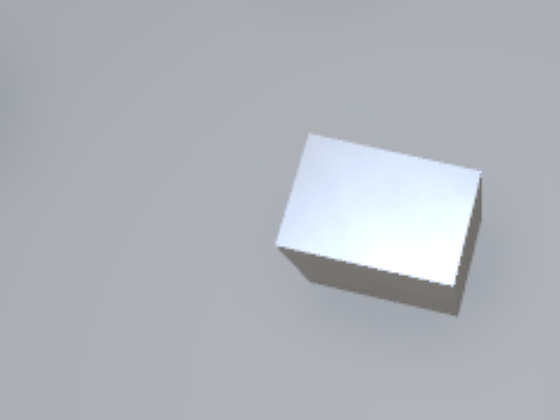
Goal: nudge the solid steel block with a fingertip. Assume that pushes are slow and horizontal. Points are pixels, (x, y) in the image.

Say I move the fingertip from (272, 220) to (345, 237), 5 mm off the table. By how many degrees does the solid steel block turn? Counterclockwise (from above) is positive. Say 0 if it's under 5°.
0
